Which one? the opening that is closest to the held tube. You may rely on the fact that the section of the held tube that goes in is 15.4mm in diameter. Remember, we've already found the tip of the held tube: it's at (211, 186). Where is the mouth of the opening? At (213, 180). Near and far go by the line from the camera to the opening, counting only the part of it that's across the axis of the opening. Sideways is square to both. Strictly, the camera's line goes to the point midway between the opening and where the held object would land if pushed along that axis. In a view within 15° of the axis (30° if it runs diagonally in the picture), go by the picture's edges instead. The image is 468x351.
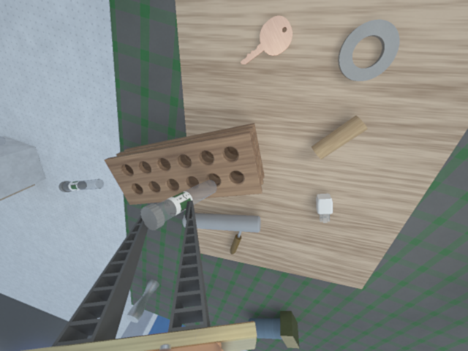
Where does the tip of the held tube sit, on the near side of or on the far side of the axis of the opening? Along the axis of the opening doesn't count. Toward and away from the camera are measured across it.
far side

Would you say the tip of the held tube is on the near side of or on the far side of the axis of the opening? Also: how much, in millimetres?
far side, 4.9 mm

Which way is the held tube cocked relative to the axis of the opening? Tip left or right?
right

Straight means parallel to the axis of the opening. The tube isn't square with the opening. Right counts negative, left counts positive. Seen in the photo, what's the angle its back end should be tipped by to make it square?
-20.5°

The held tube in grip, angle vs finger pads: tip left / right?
right

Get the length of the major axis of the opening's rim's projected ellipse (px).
15 px

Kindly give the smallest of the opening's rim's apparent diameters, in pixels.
12 px

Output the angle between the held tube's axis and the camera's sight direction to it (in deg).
42.6°

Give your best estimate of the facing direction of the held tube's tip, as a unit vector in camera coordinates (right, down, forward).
[0.51, -0.27, 0.82]

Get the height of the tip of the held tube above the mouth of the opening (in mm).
4.1 mm

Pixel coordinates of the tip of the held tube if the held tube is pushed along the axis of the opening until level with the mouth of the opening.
(212, 184)
